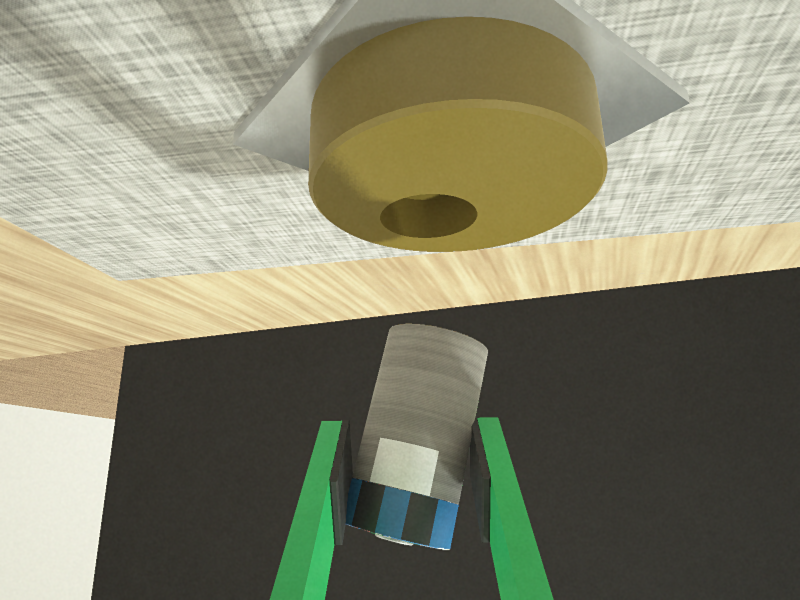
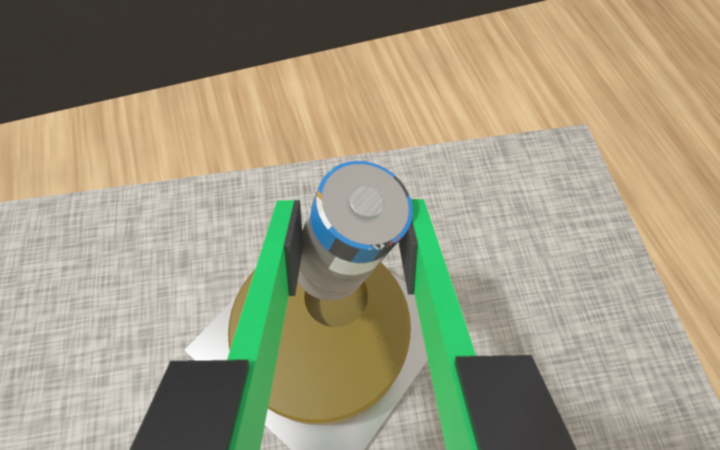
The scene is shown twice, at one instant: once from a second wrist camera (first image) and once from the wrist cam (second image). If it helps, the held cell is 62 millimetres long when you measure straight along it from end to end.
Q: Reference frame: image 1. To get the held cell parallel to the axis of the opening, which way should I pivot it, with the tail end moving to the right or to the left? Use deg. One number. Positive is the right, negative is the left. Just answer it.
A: +14

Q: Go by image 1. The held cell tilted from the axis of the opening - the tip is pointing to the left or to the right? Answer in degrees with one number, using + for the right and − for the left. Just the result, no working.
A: +14

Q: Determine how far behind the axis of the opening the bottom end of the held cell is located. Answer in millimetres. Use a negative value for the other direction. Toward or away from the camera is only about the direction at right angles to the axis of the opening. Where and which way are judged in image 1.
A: +0.5

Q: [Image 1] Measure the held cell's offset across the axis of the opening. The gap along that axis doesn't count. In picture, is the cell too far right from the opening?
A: Yes

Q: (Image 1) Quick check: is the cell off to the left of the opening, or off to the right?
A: It's off to the right.

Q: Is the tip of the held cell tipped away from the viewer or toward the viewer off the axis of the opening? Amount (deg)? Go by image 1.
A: 1 deg away
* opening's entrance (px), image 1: (428,217)
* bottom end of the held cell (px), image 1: (438,341)
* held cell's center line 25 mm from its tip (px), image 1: (421,415)
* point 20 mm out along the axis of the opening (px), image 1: (430,270)
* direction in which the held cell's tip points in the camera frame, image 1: [0.23, -0.92, 0.32]
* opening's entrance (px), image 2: (336,295)
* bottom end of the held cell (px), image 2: (328,264)
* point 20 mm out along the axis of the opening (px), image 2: (334,283)
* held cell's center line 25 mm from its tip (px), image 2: (341,243)
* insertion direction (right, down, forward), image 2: [-0.01, 0.43, 0.90]
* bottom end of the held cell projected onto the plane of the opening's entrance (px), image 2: (332,294)
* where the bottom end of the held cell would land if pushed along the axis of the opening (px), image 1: (433,218)

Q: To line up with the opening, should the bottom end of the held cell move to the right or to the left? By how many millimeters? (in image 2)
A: 1.6 mm right

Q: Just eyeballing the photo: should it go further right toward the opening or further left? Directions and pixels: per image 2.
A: It should go further right.
